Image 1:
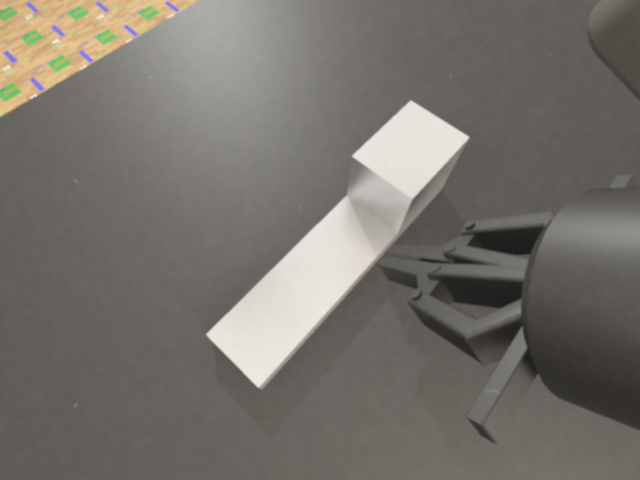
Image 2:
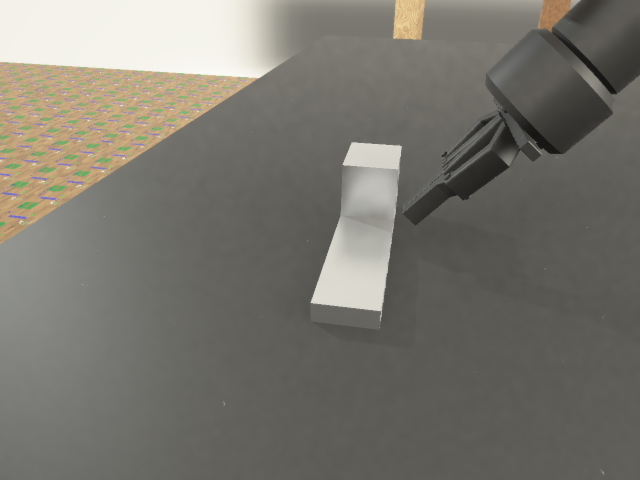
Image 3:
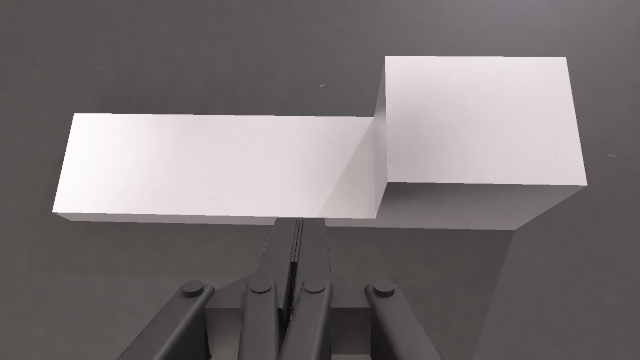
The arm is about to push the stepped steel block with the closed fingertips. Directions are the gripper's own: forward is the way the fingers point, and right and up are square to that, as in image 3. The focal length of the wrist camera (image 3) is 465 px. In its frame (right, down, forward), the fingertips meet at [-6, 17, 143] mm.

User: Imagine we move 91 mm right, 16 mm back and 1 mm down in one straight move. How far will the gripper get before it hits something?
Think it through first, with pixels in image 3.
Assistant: Path of the gripper's tip: [300, 236] to [633, 263]
Height above the table: 29 mm to 41 mm
Nothing is in the way.
Answer: All the way
